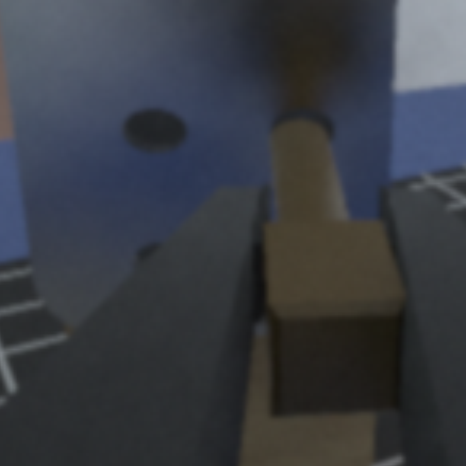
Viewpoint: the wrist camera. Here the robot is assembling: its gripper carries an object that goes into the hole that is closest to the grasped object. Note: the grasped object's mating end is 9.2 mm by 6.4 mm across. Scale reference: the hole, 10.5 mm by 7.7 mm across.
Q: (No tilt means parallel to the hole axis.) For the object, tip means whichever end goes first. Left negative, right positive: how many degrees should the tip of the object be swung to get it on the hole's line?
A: 3.5°
